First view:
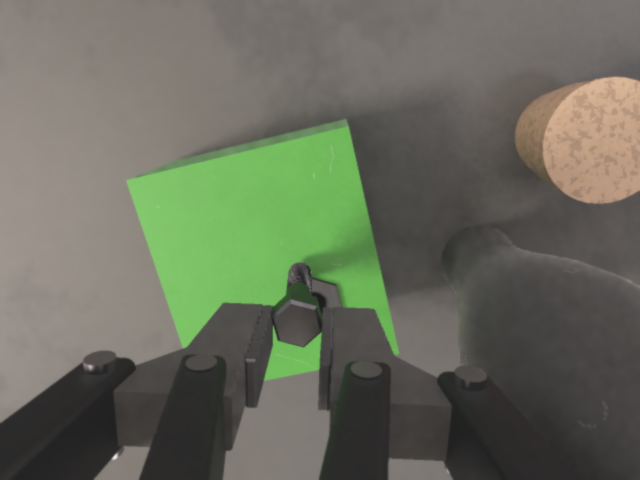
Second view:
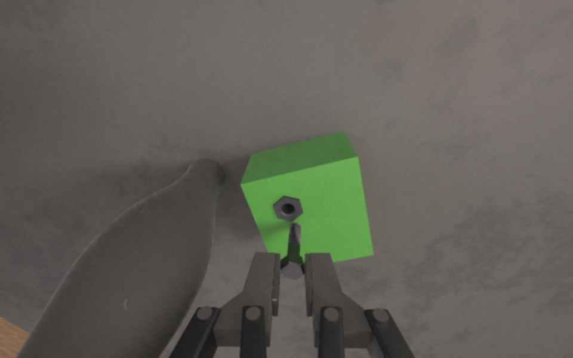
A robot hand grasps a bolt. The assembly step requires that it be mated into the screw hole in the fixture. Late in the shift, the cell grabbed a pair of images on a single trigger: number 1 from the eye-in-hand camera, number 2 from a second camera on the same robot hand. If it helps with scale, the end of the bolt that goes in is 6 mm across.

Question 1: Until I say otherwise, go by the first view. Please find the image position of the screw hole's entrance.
(314, 305)
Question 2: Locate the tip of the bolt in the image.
(300, 272)
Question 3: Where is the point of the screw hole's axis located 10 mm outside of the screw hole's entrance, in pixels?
(312, 321)
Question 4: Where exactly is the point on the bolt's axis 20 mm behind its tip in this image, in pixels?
(298, 304)
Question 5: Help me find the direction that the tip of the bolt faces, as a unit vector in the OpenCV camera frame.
[-0.02, -0.27, 0.96]
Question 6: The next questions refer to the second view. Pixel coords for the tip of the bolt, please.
(295, 226)
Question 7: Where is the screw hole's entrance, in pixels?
(288, 209)
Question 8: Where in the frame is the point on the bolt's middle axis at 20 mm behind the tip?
(293, 254)
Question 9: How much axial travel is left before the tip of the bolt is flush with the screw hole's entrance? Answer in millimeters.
1.7 mm
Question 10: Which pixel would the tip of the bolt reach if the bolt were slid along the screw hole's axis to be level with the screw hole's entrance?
(295, 224)
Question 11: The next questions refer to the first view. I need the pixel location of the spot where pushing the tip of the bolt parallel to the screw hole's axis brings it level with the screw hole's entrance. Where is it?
(300, 270)
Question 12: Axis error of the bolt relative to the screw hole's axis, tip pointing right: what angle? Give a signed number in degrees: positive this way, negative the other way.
-3.0
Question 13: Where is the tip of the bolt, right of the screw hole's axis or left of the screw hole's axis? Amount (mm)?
4.9 mm left
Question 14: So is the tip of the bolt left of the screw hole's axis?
yes
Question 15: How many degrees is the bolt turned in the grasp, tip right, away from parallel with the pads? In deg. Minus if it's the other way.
-2.9
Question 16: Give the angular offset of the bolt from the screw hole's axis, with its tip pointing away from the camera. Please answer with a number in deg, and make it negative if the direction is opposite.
-0.1
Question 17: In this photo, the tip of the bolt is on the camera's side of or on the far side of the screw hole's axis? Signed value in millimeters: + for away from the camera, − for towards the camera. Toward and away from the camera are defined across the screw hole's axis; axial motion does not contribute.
-8.9
